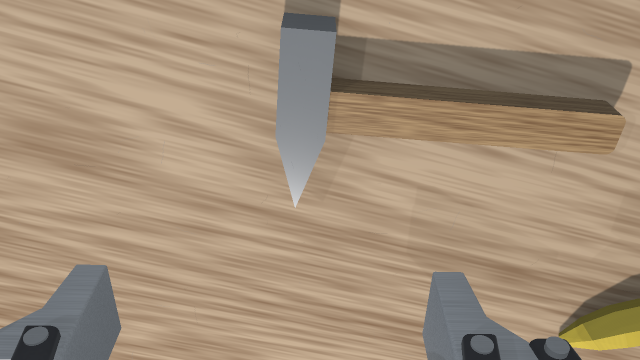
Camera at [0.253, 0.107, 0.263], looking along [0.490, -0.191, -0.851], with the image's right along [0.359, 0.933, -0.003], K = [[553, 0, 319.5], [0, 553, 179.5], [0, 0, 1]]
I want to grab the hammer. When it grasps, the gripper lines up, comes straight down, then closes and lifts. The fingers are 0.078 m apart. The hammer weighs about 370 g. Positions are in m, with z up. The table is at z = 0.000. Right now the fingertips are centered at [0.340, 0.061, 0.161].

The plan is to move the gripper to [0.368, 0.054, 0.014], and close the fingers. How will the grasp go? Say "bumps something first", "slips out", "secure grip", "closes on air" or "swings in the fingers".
bumps something first

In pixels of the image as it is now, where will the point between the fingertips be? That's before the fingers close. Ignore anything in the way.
[303, 134]

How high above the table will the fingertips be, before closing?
0.014 m

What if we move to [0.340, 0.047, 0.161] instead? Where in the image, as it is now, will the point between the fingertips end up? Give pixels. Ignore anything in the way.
[222, 315]

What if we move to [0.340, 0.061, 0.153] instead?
[273, 278]

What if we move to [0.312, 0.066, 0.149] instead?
[249, 177]

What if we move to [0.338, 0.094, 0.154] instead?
[391, 237]
